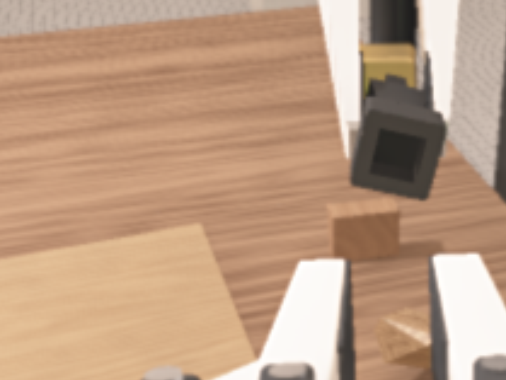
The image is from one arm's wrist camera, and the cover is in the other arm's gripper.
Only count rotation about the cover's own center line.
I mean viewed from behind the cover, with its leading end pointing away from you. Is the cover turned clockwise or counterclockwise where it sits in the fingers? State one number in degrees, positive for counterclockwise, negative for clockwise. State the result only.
+13
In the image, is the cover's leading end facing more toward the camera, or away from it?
Toward
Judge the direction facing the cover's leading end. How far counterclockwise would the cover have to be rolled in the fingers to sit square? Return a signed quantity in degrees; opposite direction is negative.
+13
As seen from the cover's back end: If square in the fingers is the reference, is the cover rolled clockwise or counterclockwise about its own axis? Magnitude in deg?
13° counterclockwise
